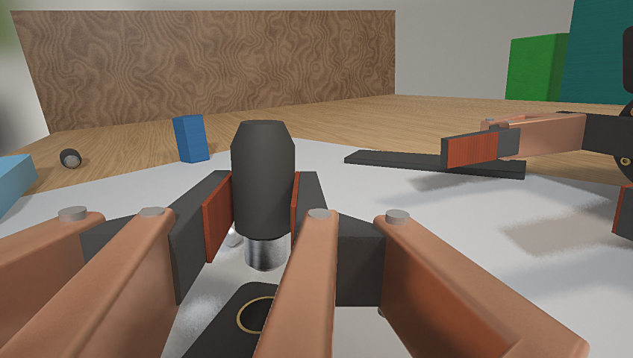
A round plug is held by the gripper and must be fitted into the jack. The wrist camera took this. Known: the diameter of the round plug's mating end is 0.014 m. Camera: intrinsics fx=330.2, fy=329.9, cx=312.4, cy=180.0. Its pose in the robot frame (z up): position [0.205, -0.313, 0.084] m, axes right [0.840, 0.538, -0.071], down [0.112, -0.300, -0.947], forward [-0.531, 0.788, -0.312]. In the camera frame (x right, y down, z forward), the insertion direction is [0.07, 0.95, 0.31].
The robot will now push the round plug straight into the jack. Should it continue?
No. Swing the round plug's tail end 5° to the left, pivoting on its leading end. Move the round plug 2.9 mm to the left and 14.7 mm nearer to the camera. Then push it straight in.
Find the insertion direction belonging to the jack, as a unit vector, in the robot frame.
[0.00, 0.00, -1.00]
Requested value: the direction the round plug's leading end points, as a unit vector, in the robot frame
[-0.06, -0.07, -1.00]
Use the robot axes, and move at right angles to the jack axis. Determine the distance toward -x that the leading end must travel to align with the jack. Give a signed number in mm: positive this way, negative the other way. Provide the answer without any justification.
-8.4
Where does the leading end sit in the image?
(266, 263)
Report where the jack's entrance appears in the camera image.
(263, 313)
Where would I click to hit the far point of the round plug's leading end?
(265, 256)
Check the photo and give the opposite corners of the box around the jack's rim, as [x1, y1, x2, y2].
[239, 298, 287, 331]
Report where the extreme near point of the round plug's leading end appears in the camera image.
(267, 271)
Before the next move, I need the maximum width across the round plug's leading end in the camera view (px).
29
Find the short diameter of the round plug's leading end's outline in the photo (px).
15
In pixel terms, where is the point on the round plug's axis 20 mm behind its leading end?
(264, 208)
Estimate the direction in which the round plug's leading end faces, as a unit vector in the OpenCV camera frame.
[-0.02, 0.96, 0.29]
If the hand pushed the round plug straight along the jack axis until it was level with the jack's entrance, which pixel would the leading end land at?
(268, 283)
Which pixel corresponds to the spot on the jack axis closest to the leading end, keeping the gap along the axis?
(260, 291)
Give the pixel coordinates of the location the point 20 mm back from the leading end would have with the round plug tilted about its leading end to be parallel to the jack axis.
(259, 209)
